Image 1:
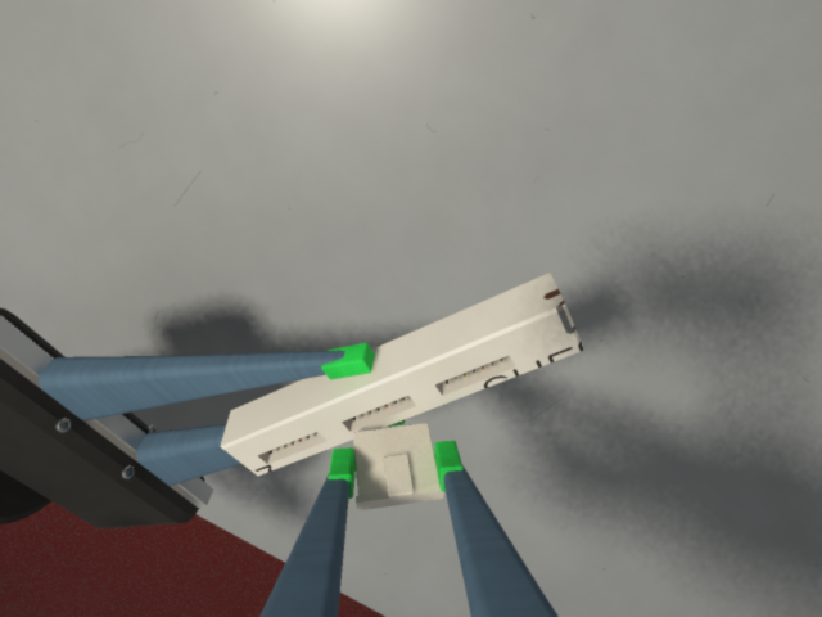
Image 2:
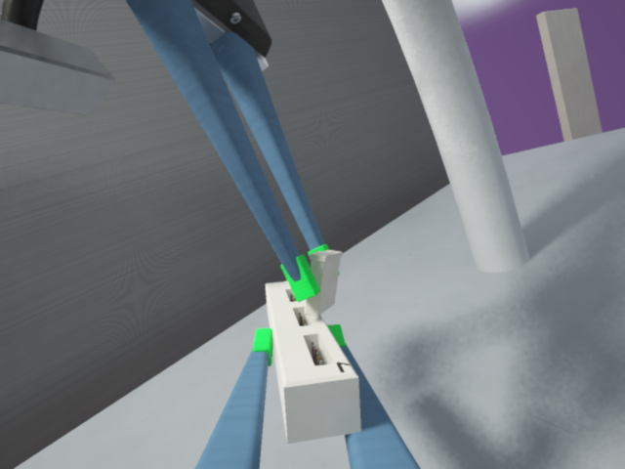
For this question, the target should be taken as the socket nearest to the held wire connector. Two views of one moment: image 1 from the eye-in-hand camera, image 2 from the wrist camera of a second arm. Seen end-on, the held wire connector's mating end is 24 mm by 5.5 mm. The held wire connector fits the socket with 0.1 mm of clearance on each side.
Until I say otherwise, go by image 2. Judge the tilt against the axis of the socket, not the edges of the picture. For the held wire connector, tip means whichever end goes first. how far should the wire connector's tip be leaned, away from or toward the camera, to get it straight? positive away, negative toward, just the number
+2°

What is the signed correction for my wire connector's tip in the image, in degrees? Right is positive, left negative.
10°

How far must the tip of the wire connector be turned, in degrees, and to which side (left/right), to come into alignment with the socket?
10 degrees, right

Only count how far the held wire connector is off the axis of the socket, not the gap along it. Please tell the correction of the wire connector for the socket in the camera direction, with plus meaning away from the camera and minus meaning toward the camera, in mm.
-1.3 mm

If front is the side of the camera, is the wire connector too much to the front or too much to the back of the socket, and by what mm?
Too much to the back, 1.3 mm.

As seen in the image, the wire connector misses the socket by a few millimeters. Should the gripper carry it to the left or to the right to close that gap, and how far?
To the left, 7.2 mm

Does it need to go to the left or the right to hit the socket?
left
